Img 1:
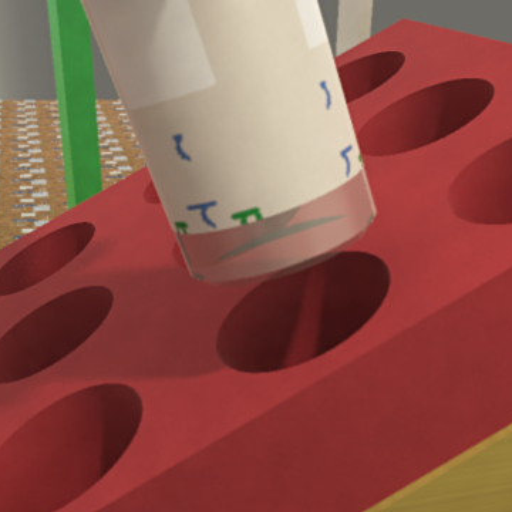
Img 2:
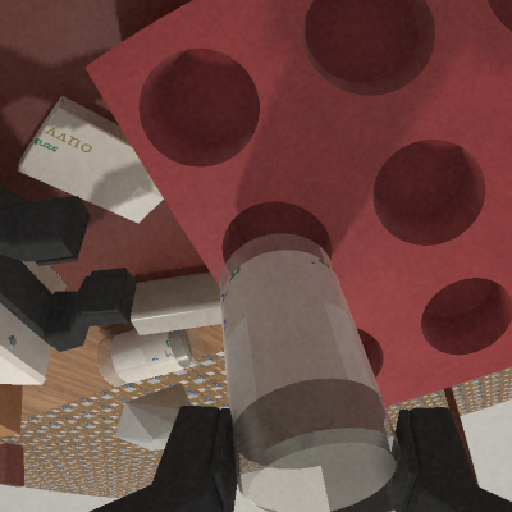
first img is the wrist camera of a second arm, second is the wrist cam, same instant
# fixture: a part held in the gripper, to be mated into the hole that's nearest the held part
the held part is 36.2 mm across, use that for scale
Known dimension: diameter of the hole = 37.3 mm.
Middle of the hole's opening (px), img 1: (300,308)
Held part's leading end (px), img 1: (285,249)
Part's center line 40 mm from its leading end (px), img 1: (208,24)
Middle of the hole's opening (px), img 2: (276,252)
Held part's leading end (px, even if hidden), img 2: (276,278)
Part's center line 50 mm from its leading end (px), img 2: (304,404)
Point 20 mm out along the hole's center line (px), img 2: (271,285)
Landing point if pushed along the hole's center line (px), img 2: (279,258)
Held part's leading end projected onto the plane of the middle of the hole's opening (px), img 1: (312,301)
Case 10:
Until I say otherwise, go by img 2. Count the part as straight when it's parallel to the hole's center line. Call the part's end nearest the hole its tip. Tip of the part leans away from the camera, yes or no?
No
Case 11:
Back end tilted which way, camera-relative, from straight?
Away from the camera.
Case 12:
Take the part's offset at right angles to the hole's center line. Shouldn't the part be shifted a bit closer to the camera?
Yes
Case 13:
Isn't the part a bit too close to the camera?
No
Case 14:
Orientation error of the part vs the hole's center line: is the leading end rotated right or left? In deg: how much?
Left, 12 degrees
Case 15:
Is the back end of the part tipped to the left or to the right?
right
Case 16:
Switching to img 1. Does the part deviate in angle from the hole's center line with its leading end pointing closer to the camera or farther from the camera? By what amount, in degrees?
Closer, 9 degrees
